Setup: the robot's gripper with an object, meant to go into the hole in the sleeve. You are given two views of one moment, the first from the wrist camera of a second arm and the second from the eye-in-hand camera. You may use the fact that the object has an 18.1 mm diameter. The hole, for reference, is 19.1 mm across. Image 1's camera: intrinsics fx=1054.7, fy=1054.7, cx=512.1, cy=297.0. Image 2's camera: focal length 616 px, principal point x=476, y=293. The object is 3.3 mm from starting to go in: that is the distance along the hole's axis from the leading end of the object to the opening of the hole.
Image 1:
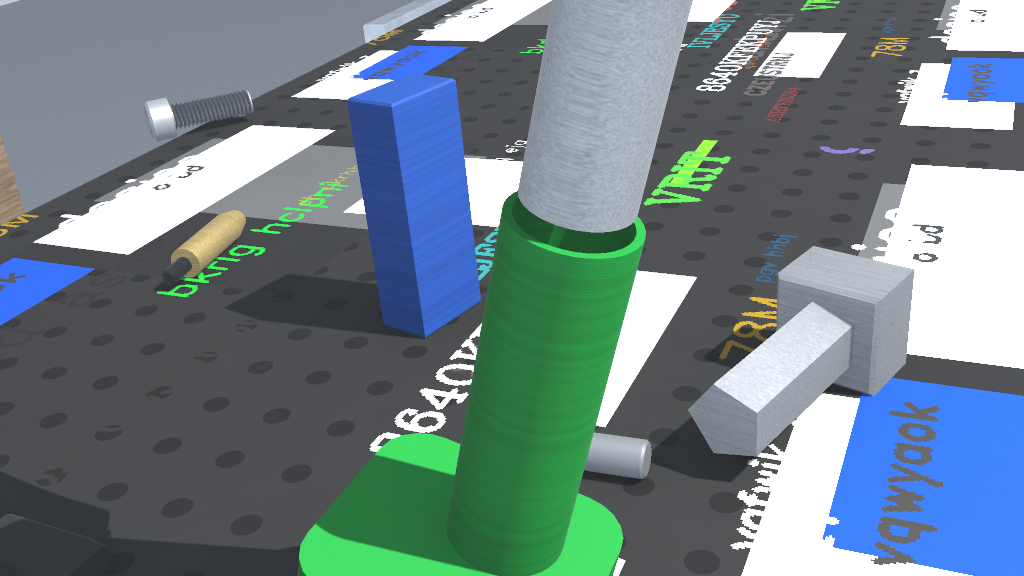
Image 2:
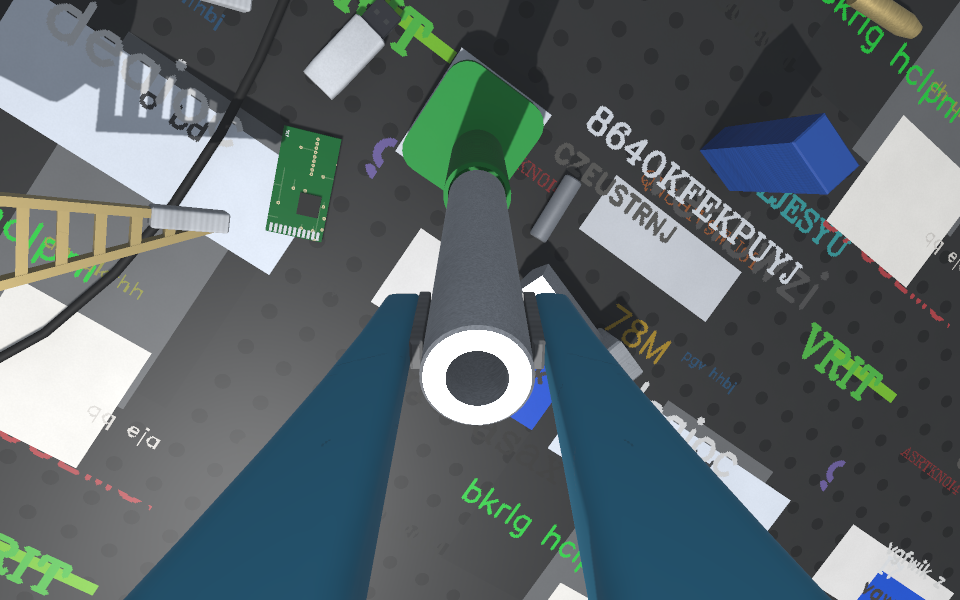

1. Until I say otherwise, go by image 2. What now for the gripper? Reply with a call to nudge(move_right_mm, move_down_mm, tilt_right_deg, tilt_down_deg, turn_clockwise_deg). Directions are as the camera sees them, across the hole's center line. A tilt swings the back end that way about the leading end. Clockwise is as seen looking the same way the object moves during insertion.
nudge(0.1, 0.1, 0, 0, 0)
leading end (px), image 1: x=577, y=201
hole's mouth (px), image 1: x=574, y=219
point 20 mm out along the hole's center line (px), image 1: x=601, y=96
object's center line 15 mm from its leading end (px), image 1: x=598, y=107
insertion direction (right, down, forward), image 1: [-0.16, 0.83, 0.54]
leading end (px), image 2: x=477, y=198
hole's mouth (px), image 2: x=477, y=196
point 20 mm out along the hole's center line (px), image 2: x=477, y=213
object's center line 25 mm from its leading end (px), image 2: x=477, y=221
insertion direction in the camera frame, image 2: [0.00, -0.40, 0.92]
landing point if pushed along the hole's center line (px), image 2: x=477, y=195
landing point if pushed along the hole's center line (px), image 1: x=573, y=220
